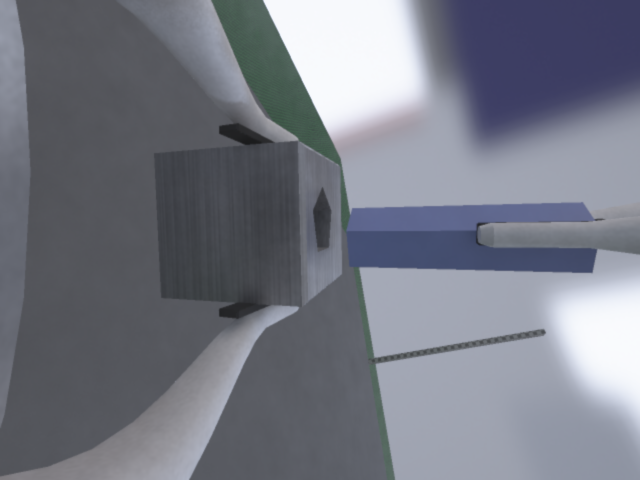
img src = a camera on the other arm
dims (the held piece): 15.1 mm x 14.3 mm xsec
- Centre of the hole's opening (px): (323, 221)
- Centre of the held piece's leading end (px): (352, 239)
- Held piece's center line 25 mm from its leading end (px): (457, 239)
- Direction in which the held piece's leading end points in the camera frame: [-0.96, 0.00, 0.28]
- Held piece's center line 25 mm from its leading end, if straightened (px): (457, 239)
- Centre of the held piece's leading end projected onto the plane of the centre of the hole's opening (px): (332, 239)

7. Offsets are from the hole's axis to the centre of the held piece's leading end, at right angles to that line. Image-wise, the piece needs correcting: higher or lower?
Higher

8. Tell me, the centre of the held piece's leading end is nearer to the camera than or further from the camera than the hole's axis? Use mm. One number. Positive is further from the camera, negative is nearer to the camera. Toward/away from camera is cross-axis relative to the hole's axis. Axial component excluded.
8.6

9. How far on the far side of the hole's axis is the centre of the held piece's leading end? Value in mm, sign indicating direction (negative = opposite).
8.6

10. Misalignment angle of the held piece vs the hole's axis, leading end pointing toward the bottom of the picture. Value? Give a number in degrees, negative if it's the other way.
0
